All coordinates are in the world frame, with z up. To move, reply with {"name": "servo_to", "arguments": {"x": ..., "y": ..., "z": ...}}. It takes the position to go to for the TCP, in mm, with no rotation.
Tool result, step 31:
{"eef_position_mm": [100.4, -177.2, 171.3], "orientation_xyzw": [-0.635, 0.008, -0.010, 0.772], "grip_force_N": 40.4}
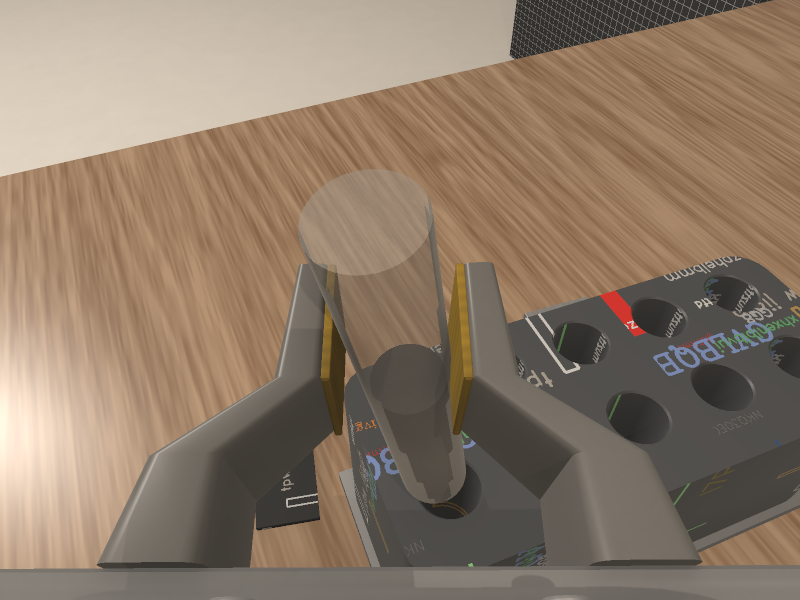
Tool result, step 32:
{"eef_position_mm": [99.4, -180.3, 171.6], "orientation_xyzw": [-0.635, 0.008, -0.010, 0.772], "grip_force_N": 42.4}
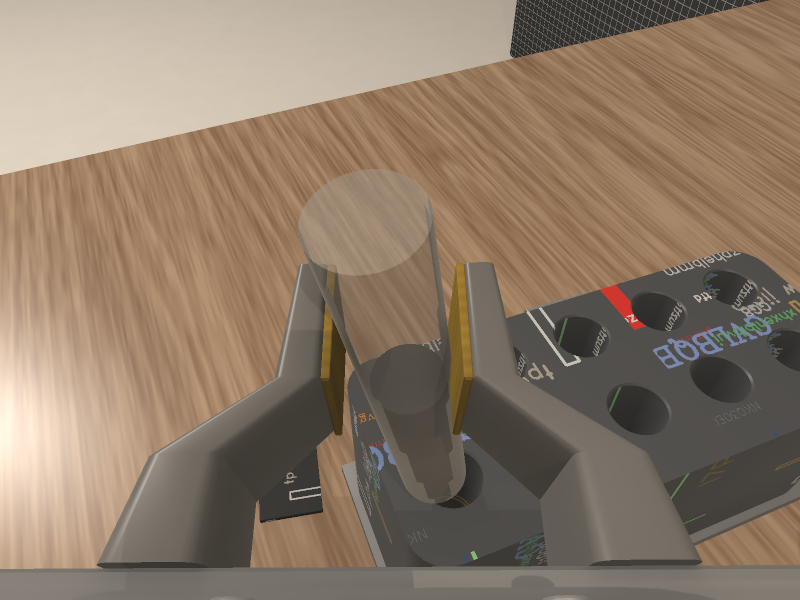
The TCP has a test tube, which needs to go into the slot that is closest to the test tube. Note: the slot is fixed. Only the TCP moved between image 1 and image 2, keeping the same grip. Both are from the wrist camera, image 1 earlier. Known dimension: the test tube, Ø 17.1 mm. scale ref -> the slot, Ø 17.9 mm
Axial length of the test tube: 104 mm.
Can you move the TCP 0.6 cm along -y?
{"name": "servo_to", "arguments": {"x": 99.4, "y": -186.3, "z": 171.6}}
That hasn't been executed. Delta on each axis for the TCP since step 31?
[-1.0, -3.1, 0.3]
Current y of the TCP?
-180.3 mm
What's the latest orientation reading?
[-0.635, 0.008, -0.010, 0.772]
